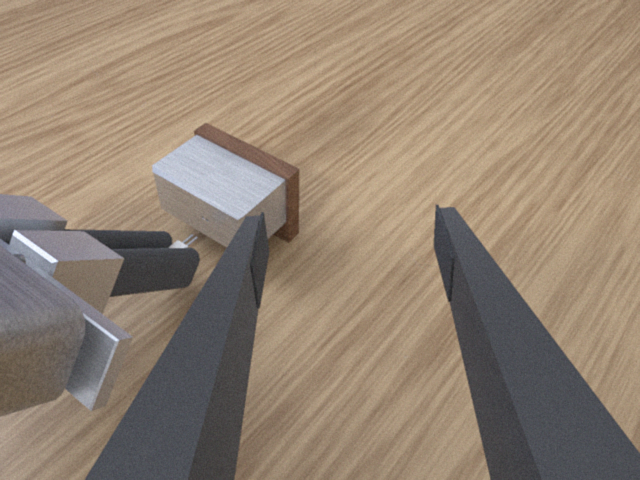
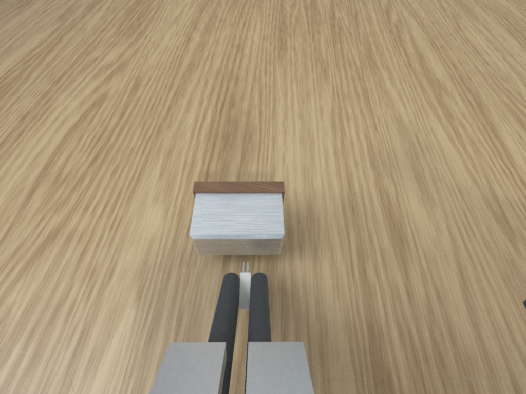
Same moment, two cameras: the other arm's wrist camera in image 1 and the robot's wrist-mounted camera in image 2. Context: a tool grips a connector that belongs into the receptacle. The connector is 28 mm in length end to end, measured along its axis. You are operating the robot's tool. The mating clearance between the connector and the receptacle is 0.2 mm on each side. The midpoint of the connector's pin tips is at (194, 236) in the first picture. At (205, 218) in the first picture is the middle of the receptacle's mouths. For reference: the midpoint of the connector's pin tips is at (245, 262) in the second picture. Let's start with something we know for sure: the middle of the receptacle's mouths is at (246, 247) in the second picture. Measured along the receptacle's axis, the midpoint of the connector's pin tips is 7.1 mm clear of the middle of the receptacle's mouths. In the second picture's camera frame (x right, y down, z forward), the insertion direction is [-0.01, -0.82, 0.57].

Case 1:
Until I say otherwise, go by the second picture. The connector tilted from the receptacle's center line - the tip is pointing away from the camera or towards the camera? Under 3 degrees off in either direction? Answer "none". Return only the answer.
none

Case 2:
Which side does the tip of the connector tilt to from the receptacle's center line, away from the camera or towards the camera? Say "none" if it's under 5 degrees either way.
none

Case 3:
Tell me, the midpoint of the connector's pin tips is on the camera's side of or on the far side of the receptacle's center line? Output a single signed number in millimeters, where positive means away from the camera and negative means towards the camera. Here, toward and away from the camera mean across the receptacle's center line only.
6.0

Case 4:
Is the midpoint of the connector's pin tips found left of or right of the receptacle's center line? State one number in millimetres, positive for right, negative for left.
-0.2

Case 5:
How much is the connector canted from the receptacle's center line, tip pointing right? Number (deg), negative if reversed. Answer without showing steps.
0

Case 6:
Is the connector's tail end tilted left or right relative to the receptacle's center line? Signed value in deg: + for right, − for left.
0

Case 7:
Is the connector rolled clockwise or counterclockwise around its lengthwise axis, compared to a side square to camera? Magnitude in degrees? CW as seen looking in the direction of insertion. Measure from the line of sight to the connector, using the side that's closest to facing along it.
Hard to tell from this view: somewhere between 65 degrees clockwise and 21 degrees counterclockwise. I'd look again from closer, or from another side.

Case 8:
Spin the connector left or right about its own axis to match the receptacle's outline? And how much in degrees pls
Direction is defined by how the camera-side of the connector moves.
Hard to tell from this view: somewhere between 30 degrees left and 16 degrees right. A closer look or another angle would help.
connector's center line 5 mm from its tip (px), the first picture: (187, 242)
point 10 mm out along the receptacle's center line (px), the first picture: (189, 231)
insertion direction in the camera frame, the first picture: [0.57, -0.59, 0.57]
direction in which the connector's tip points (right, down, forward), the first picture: [0.57, -0.58, 0.58]
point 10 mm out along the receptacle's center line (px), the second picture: (246, 263)
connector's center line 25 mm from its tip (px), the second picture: (244, 304)
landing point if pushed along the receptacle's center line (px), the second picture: (245, 251)
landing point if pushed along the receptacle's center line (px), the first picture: (205, 227)
